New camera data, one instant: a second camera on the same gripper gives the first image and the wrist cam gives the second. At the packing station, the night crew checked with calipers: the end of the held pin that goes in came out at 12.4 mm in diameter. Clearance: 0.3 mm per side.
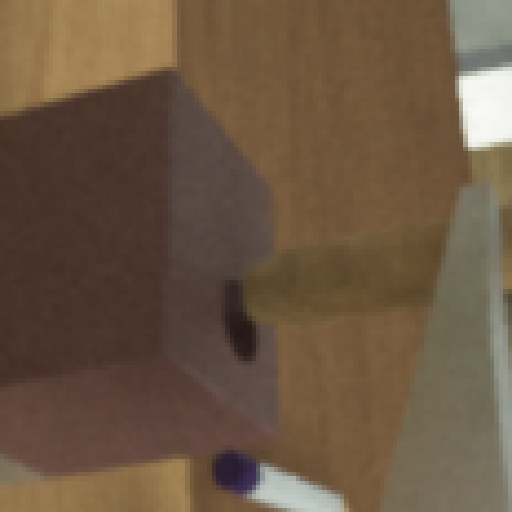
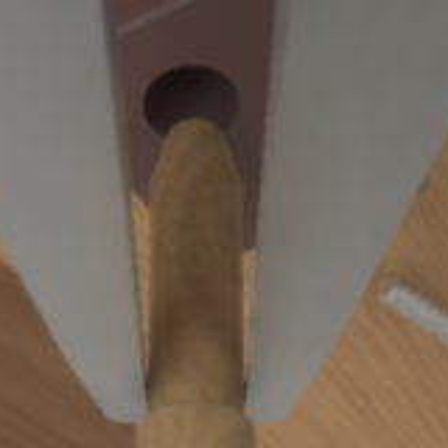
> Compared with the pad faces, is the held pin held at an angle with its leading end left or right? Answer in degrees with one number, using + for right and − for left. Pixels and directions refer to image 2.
0
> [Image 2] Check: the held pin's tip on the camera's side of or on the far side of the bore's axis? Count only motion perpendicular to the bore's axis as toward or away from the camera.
Far side
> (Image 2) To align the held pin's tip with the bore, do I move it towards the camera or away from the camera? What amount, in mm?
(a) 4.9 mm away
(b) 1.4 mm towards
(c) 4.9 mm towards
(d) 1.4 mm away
c
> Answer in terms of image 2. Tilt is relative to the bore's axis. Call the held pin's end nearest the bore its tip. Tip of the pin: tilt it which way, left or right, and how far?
2° to the left
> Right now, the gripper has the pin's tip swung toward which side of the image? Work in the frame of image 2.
Right
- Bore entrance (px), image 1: (240, 321)
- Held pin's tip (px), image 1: (251, 296)
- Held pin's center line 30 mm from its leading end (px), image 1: (438, 262)
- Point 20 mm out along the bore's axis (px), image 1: (363, 295)
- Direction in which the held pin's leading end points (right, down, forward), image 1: [-0.97, 0.19, 0.13]
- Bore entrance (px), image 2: (191, 105)
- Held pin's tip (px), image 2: (195, 141)
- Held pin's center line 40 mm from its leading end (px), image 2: (195, 408)
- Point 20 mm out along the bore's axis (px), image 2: (196, 237)
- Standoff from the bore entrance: 1.3 mm
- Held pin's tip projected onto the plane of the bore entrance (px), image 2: (195, 133)
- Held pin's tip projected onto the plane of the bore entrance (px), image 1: (244, 298)
